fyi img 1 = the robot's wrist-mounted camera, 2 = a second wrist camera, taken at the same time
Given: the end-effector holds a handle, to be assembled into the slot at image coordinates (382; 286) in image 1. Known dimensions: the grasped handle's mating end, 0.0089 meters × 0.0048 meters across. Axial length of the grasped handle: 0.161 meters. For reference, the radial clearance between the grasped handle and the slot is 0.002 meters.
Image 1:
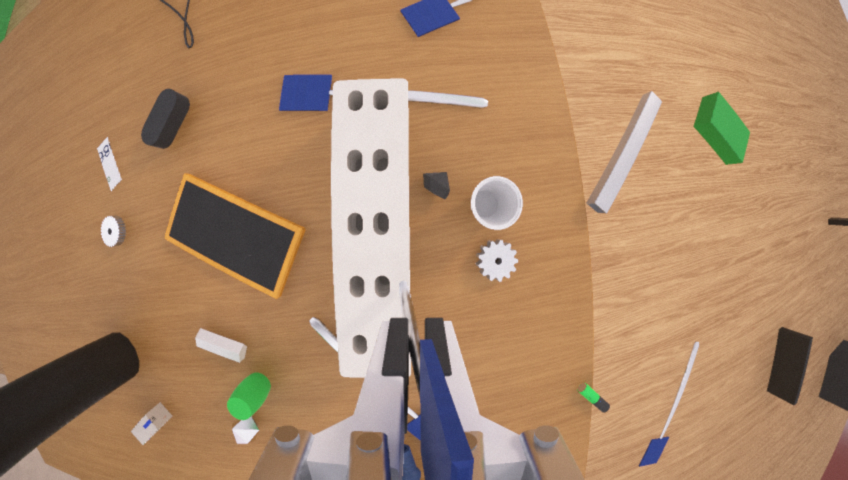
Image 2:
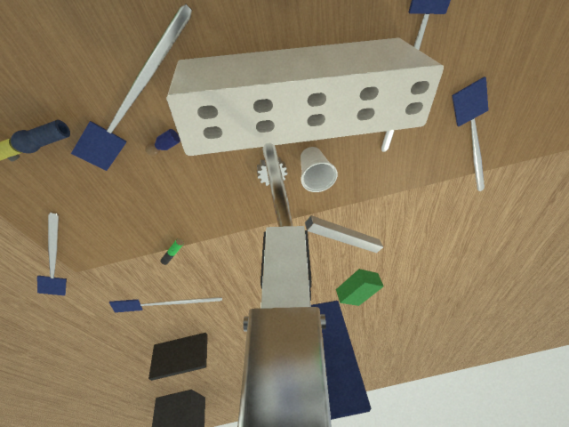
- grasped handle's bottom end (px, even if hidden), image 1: x=403, y=287
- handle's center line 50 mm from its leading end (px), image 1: x=407, y=312
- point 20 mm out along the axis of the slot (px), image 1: x=379, y=294
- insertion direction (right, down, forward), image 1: [-0.04, -0.07, 1.00]
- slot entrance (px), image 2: x=265, y=126
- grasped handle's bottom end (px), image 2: x=268, y=144
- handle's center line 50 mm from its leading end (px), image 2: x=278, y=193
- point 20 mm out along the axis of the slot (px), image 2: x=268, y=141
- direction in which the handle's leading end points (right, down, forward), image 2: [-0.16, -0.73, 0.67]
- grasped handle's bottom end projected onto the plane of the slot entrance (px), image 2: x=267, y=141
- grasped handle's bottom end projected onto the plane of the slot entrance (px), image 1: x=403, y=285

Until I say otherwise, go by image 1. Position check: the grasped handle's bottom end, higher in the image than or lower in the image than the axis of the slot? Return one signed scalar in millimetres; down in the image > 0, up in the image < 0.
-0.7

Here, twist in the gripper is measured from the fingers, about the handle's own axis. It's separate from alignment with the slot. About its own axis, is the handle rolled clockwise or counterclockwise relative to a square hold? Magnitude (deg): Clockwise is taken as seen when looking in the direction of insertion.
counterclockwise, 0.6°

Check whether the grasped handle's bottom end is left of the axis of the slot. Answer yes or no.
no

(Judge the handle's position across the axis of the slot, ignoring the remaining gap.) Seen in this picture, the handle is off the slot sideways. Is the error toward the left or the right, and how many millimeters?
Toward the right, 11.8 mm
